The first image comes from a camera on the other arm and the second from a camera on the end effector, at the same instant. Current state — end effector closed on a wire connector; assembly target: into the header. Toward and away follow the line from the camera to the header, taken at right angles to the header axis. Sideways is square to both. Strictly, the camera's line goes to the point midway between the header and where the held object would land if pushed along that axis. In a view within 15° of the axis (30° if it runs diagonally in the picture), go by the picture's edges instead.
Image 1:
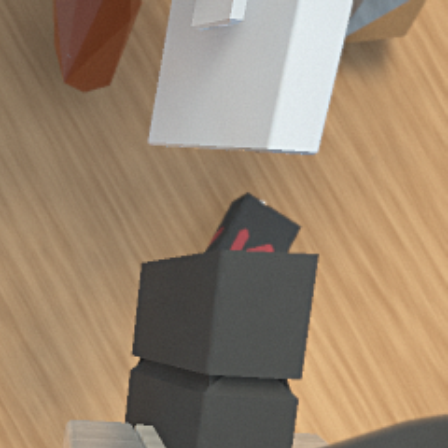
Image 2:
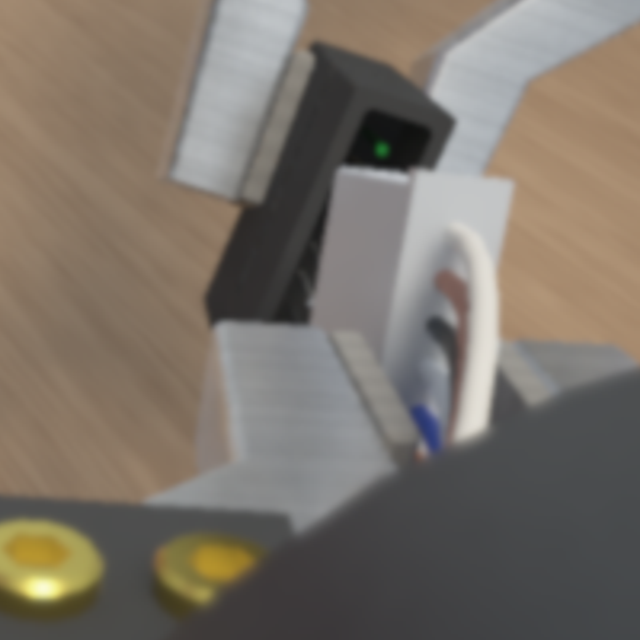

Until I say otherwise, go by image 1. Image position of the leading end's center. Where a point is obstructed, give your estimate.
[222, 149]
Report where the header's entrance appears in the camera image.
[216, 259]
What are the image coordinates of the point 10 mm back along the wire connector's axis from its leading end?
[241, 52]
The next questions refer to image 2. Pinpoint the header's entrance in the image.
[335, 262]
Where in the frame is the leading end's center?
[342, 333]
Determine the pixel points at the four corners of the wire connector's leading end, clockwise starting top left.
[336, 166], [405, 174], [347, 492], [281, 484]
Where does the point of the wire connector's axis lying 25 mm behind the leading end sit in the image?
[416, 387]
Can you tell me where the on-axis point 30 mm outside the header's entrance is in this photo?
[397, 377]
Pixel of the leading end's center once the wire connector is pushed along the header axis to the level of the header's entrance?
[321, 290]
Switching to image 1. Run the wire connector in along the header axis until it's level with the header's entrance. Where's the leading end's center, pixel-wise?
[208, 260]
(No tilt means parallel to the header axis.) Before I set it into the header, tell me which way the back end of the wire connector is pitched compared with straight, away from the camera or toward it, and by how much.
Toward the camera by 9°
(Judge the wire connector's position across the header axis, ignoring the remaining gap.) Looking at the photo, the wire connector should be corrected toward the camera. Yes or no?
Yes
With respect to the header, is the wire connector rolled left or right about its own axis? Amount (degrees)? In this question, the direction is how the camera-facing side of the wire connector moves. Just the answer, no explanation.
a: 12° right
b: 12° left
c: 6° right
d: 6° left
a
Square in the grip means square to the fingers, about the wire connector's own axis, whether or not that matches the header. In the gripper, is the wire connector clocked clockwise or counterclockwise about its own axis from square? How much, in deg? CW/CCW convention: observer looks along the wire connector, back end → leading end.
clockwise, 3°
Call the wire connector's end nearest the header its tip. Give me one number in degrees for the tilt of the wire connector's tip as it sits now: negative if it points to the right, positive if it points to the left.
+5°
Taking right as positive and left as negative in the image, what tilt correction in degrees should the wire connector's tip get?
5°
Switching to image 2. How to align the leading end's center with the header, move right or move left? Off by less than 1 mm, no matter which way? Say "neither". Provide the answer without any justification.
right
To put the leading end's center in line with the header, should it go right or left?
right
